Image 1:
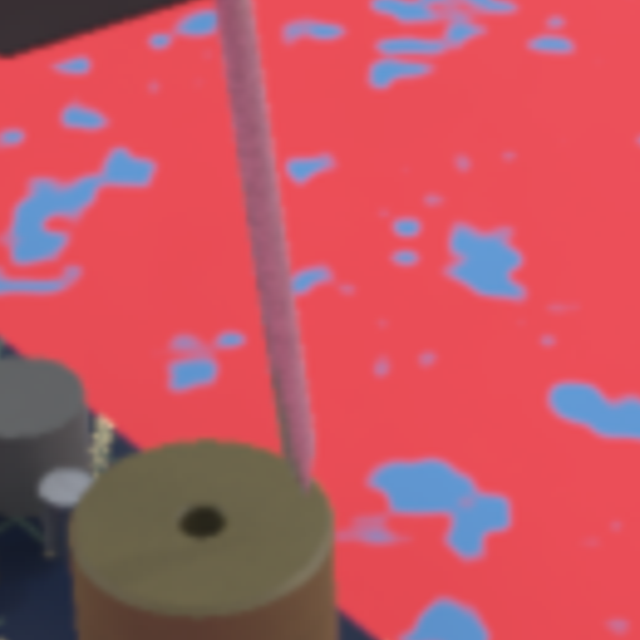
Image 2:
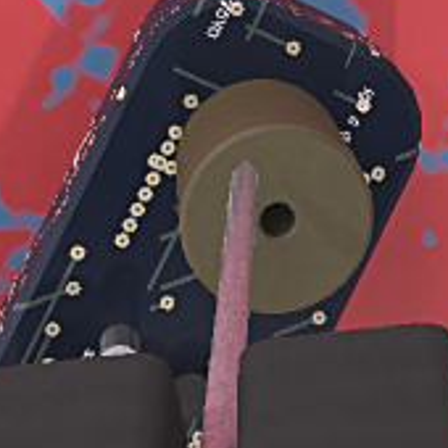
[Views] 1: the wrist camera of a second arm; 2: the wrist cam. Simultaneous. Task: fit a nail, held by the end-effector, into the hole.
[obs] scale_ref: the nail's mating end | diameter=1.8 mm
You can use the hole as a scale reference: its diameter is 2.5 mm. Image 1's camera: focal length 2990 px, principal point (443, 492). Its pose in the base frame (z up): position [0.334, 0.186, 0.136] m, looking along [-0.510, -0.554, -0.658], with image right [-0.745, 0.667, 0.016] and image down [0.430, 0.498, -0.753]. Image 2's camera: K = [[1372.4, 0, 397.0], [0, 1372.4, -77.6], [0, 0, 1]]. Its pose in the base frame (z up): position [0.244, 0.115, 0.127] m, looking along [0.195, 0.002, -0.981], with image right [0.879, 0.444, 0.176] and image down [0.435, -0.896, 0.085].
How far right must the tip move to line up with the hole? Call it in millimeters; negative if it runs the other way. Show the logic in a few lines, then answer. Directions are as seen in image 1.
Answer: Tip at (304, 492), hole at (202, 519)
Gap along the axis ≈ 1.6 mm
Pushed straight in, it lands at (305, 516)
Its miss has a component of 103.3 px right
Scale that way ≈ 19.23 px/mm
Offset = 103.3 / 19.23 = 5.4 mm
So: -5.4

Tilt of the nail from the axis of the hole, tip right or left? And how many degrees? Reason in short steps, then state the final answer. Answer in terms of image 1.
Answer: Tip at (304, 492)
20 mm back along its center line: (253, 142)
If it were straight, that would be at (298, 174)
The difference has a component of 43.4 px left
At about 20.93 px/mm, that's 43.4 / 20.93 = 2.1 mm
Its rear end leans asin(2.1 / 20) = 6° that way, so its tip points right
So: right, 6°

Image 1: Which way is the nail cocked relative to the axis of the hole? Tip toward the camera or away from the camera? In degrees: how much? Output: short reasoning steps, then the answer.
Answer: Tip at (304, 492)
20 mm back along its center line: (253, 142)
If it were straight, that would be at (298, 174)
The difference has a component of 40.3 px away from the camera
At about 12.0 px/mm, that's 40.3 / 12.0 = 3.4 mm
Its rear end leans asin(3.4 / 20) = 10° that way, so its tip points toward the camera
So: toward, 10°
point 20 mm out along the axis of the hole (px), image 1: (186, 206)
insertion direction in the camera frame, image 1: [-0.02, 0.75, 0.66]
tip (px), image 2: (246, 160)
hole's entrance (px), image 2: (278, 220)
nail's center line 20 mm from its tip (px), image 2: (232, 312)
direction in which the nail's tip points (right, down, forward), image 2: [-0.07, -0.25, 0.97]
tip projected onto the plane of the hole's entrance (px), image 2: (245, 154)

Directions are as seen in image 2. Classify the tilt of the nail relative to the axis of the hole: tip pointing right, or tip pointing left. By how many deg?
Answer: right, 8°

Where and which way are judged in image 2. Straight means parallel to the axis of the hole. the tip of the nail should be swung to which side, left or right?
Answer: left
